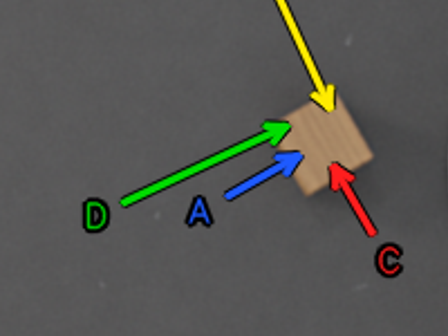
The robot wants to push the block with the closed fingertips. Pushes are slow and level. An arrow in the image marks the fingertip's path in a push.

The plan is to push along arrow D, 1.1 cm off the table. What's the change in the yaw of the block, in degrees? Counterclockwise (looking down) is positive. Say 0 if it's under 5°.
-29

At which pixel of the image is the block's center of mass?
(319, 144)

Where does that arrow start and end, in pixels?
From (124, 202) to (286, 126)
